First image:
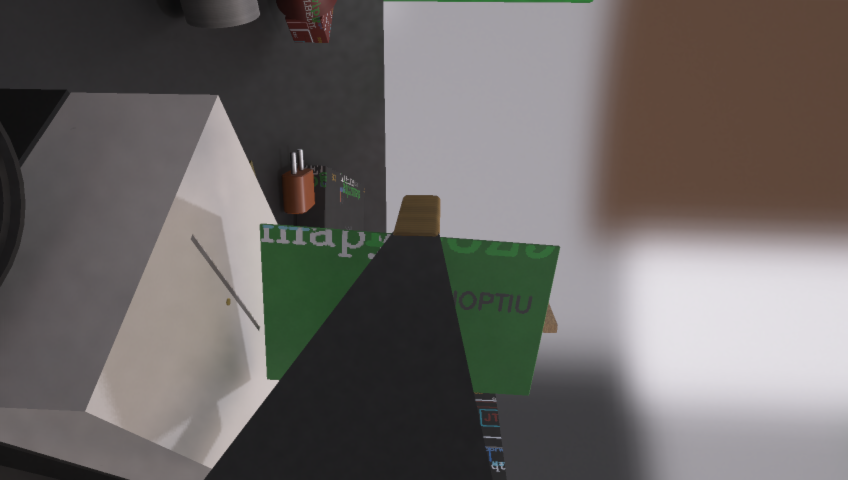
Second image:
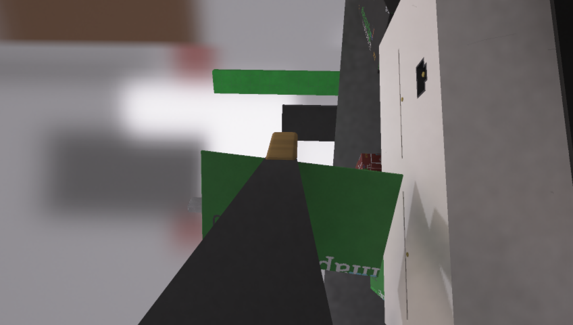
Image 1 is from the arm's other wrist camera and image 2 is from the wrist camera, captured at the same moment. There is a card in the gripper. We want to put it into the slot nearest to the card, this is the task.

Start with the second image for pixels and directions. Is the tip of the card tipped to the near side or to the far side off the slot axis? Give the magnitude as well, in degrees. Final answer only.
0.4 deg to the near side
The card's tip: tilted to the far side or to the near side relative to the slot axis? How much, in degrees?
0.4 deg to the near side
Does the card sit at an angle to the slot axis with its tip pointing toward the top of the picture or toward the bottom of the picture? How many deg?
5.7 deg down
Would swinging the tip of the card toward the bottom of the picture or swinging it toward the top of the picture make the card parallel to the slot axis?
up
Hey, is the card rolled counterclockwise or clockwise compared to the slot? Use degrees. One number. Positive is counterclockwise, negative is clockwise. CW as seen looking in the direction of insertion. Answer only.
-33.3
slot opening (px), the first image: x=231, y=290
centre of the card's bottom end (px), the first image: x=263, y=306
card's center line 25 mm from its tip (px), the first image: x=346, y=312
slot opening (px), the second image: x=405, y=253
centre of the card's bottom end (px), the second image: x=389, y=229
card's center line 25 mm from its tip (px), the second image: x=333, y=222
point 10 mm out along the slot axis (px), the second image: x=382, y=253
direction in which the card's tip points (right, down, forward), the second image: [0.99, 0.12, -0.06]
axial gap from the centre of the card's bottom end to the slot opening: 6 mm
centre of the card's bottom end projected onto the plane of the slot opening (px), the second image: x=404, y=229
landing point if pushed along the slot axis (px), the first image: x=243, y=305
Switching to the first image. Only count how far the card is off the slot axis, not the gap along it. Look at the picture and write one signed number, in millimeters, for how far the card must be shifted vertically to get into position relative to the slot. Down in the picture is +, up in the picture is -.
-5 mm
